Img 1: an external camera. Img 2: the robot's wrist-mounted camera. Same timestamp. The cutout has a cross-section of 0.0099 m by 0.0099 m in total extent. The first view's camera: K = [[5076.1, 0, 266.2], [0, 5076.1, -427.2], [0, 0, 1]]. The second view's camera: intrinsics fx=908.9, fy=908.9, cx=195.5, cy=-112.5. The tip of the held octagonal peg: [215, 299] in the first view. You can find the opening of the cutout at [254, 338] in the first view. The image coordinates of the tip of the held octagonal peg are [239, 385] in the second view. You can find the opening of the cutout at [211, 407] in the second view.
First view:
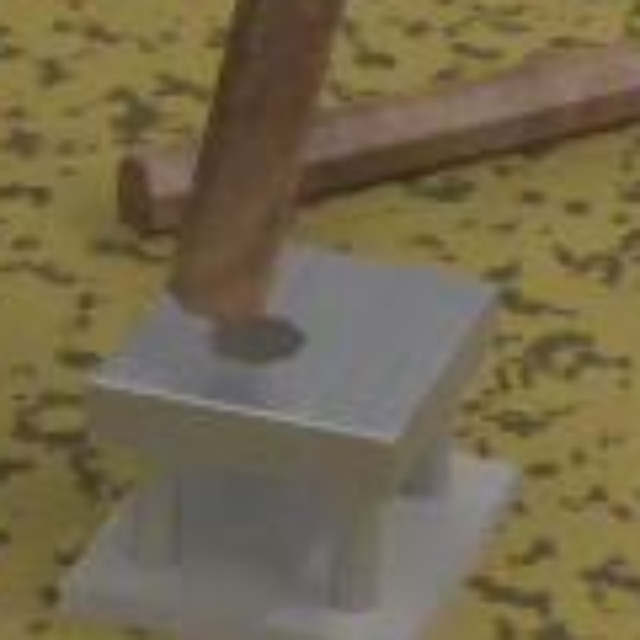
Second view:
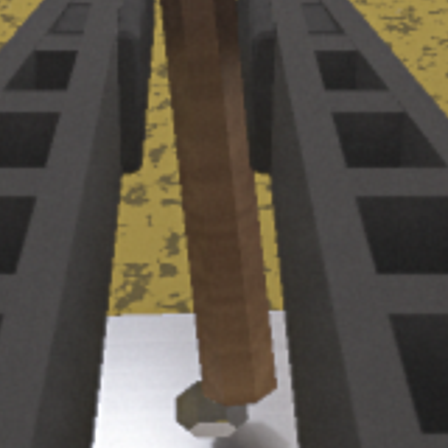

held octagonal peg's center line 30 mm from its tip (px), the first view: [281, 37]
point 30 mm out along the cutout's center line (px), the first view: [258, 72]
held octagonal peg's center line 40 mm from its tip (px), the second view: [207, 84]
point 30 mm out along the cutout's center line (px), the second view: [202, 210]
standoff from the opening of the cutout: 6 mm
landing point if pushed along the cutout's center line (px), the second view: [241, 423]
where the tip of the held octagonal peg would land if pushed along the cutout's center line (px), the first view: [215, 351]
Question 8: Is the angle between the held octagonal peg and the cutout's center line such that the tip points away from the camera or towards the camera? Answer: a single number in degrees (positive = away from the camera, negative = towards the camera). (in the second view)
-11
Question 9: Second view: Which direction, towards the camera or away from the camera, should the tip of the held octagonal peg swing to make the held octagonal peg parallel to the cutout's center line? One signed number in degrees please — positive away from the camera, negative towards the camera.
11
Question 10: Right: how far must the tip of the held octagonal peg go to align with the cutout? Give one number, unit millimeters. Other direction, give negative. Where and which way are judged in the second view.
-4
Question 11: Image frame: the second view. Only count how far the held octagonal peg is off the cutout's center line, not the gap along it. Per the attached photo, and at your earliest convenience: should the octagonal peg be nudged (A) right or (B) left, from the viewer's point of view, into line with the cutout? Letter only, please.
B
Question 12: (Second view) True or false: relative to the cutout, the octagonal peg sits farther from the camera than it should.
False
